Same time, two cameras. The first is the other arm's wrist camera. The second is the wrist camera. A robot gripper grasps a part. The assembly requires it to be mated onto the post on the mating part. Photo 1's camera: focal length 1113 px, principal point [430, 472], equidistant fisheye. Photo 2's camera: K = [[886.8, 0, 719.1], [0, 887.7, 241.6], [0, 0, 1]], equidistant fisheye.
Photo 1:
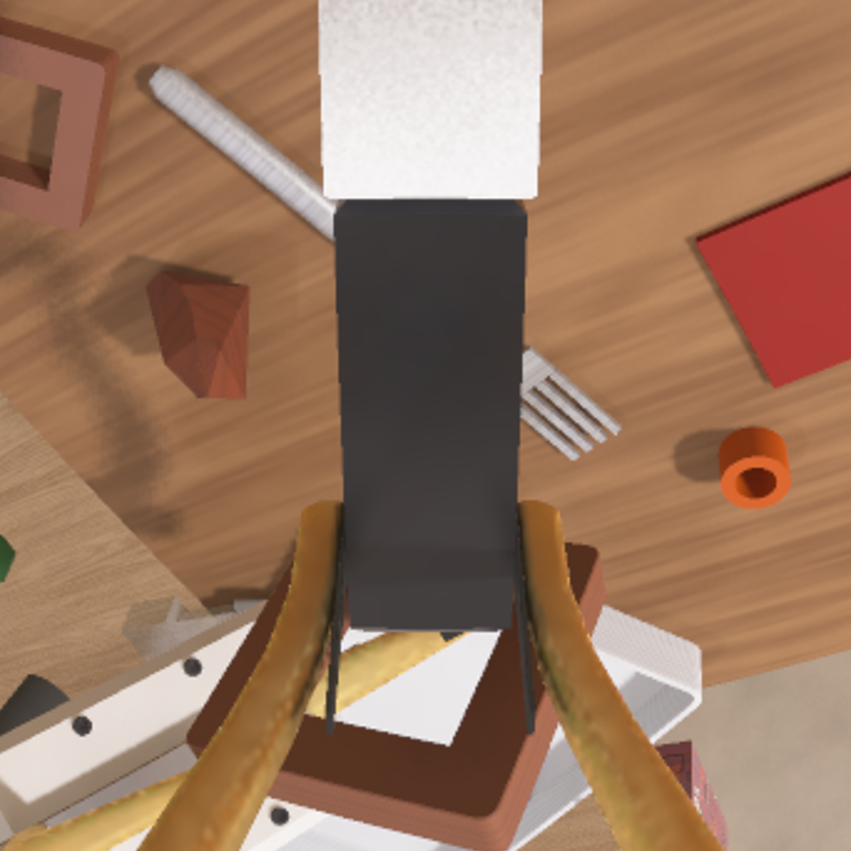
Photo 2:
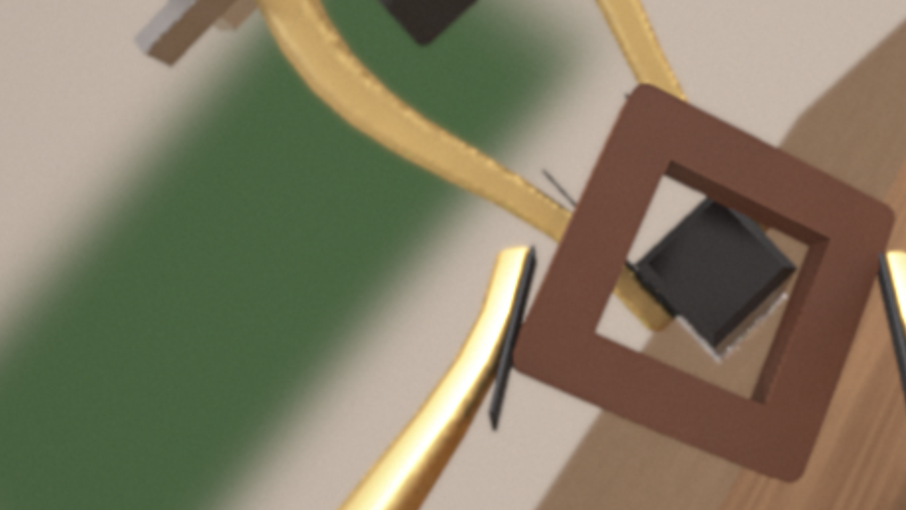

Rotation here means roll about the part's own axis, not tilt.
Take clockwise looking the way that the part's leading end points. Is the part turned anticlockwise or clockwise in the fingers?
Clockwise
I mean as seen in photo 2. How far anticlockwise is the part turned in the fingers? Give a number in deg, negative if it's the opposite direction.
-22
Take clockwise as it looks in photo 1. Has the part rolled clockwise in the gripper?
No
